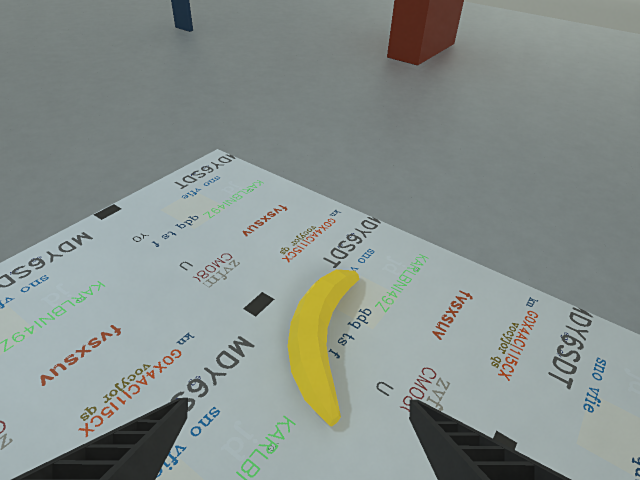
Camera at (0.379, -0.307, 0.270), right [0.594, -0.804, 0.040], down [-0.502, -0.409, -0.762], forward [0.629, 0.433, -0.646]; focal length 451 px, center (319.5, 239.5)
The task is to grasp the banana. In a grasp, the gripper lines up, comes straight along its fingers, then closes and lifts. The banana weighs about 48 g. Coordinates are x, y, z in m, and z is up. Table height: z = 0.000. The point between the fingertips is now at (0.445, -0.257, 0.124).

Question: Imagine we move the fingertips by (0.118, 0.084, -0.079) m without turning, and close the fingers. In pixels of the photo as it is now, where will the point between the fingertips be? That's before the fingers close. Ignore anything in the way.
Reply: (309, 275)

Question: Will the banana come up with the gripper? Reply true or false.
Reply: false

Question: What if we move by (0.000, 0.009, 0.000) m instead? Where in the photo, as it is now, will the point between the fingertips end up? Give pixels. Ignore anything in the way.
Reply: (280, 392)

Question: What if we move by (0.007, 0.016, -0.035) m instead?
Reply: (279, 417)

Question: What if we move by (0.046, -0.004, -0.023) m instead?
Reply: (370, 363)

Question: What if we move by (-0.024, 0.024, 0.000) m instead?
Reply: (200, 420)
